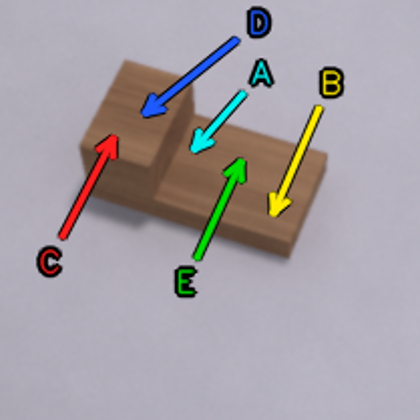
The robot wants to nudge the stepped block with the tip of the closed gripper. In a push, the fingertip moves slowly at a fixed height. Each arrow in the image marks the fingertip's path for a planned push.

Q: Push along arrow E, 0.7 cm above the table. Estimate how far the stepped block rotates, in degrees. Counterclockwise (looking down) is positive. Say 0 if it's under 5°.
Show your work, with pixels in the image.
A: The push goes from [197, 257] to [240, 162].
In the image, it goes mostly up.
The center of mass is at [182, 157]. Projected to the push's height, it's at [182, 166].
The push's line passes right of the center of mass.
Pushing up, right of the center of mass, turns it counterclockwise.
Answer: 46
